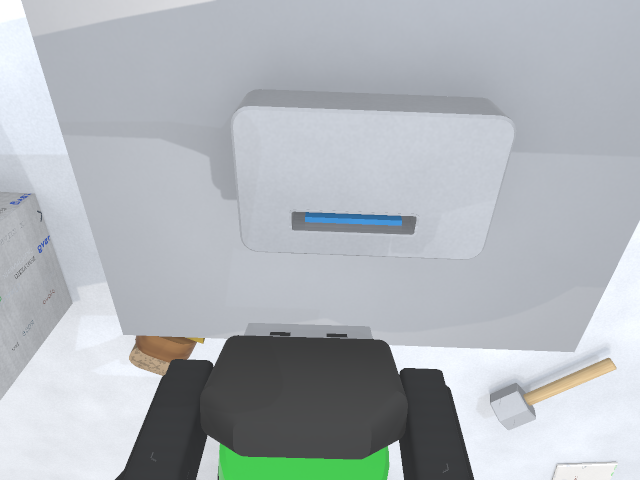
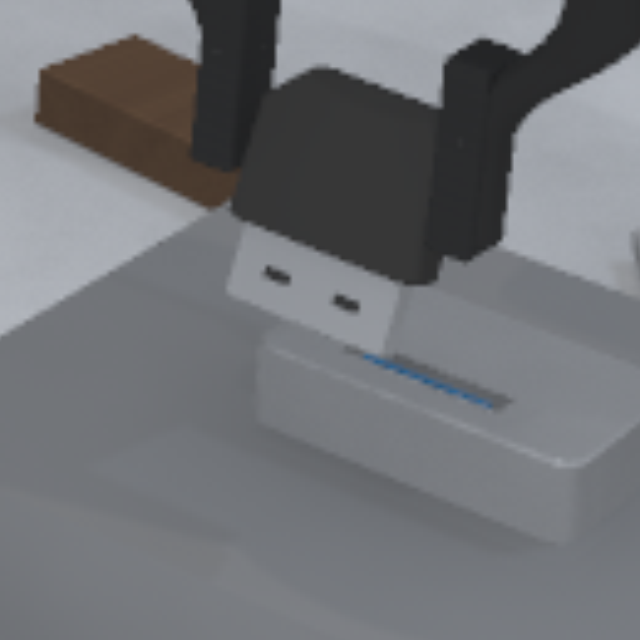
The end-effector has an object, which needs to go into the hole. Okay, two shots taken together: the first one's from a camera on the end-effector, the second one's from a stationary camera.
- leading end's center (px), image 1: [309, 333]
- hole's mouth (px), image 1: [353, 223]
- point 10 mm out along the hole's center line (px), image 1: [355, 249]
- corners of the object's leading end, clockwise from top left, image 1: [248, 322], [370, 325], [368, 344], [248, 340]
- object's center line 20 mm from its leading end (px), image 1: [305, 383]
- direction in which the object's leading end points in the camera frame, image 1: [0.00, -0.24, 0.97]
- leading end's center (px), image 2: [308, 325]
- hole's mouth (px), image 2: [427, 374]
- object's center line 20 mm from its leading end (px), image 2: [348, 189]
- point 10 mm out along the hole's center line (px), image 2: [434, 312]
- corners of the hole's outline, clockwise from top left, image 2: [340, 349], [357, 338], [514, 400], [498, 412]
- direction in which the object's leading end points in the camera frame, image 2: [-0.28, 0.96, 0.02]
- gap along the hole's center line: 12.8 mm
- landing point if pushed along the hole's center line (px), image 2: [299, 406]
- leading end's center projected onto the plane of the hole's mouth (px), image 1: [311, 294]
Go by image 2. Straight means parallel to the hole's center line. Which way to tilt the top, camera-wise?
Toward the camera.
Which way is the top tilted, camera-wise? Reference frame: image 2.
Away from the camera.
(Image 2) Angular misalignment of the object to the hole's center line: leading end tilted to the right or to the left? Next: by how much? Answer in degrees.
10° left
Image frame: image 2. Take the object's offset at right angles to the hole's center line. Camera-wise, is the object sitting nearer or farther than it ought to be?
nearer
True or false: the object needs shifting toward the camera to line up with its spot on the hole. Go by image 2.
False
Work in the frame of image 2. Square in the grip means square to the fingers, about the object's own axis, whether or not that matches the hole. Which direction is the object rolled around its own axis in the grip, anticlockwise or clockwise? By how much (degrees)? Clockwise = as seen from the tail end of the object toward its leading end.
0°
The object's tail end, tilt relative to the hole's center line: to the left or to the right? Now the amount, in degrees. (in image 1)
1° right
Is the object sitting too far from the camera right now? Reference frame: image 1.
Yes
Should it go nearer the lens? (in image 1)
Yes
